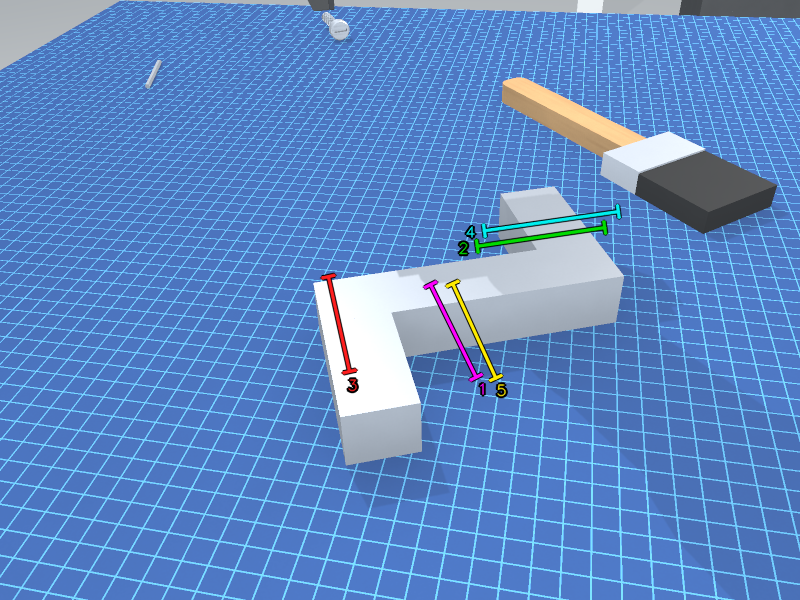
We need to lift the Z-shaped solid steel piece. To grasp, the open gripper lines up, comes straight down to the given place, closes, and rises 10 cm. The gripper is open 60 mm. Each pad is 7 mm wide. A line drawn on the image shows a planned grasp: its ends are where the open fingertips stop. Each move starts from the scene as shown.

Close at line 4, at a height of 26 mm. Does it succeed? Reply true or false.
false

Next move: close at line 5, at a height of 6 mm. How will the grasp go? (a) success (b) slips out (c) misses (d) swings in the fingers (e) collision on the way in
a

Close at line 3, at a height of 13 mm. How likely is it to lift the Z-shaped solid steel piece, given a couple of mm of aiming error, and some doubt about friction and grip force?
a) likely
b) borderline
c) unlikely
c
